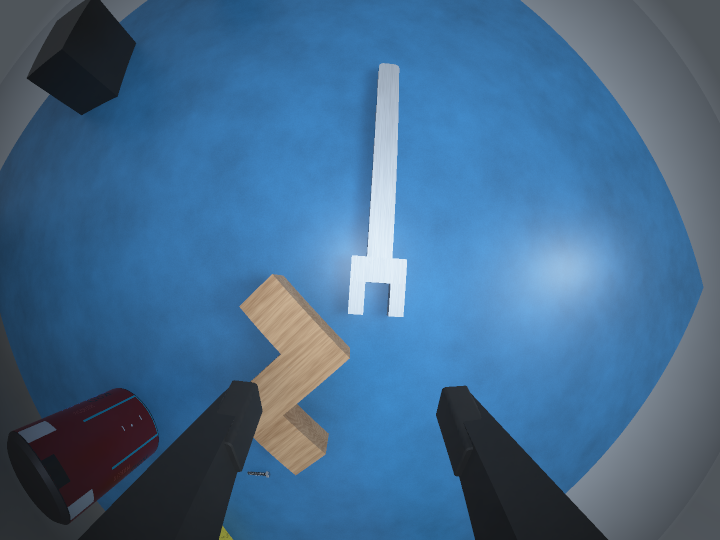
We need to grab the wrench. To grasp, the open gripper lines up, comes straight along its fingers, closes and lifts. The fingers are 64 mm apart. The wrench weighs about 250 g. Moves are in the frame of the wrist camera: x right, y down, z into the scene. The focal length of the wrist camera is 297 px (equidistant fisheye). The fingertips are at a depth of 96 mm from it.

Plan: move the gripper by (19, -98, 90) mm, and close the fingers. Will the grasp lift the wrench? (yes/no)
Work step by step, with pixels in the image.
Open fingertips: (334, 189) and (432, 194)
Their height above the table: 9 mm
Way in: clear.
The fingers overlap it by 2 mm from their tips.
Width at the pads: 15 mm
Once gripped, the pads press on it about 5° from head-on.
Weight: about 250 g
Center of mass: (383, 184)
The pads can hold that.
Answer: yes
